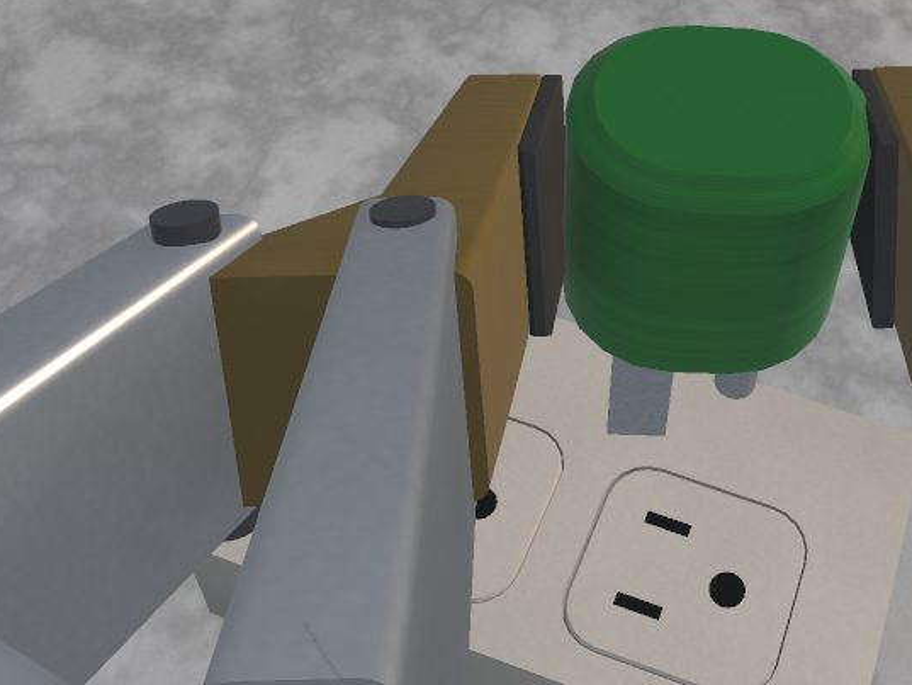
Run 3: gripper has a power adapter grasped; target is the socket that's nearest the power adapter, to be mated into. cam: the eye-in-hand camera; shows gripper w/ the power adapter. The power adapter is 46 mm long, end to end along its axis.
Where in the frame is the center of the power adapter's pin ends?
(682, 381)
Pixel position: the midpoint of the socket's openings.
(687, 575)
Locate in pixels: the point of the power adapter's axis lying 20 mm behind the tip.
(698, 275)
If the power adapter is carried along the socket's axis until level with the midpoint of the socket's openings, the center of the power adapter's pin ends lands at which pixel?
(653, 580)
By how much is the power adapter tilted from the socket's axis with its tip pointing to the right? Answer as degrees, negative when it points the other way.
0
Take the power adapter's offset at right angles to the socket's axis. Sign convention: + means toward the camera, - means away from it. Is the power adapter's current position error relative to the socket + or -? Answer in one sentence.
The error is +.
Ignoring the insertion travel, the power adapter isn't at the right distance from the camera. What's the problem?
It's too close to the camera.
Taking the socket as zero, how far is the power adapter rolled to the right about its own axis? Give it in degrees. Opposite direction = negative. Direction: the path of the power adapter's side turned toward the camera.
19
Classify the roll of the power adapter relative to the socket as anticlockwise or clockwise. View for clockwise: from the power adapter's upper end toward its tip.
Anticlockwise
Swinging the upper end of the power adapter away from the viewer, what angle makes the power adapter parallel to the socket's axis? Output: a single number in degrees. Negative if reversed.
0
